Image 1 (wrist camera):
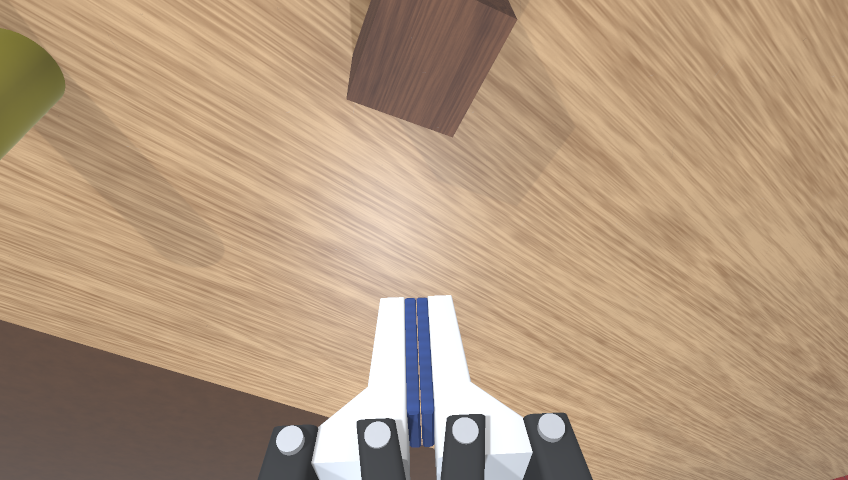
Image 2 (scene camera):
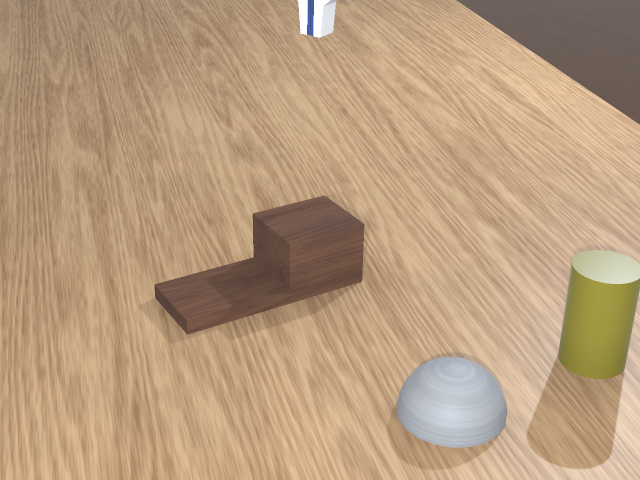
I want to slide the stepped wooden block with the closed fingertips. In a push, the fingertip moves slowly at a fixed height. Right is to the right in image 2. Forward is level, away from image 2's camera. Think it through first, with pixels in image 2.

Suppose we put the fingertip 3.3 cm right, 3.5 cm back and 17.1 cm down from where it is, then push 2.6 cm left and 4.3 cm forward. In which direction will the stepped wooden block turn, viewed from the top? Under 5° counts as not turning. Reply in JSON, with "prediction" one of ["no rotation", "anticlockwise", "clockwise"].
Center of mass: [288, 258]
Path: [359, 276] to [323, 248]
Looking along the push, its line passes 2.7 cm right of the center of mass.
Pushing on the right turns it counterclockwise.
Answer: {"prediction": "anticlockwise"}
